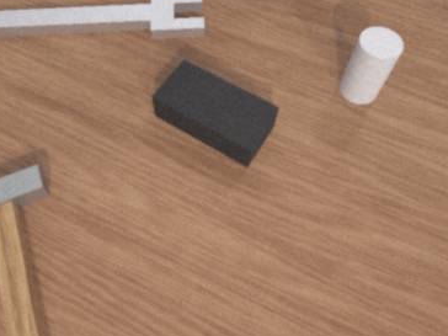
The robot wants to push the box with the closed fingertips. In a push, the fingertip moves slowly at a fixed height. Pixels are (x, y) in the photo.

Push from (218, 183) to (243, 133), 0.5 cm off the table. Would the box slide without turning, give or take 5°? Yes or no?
No
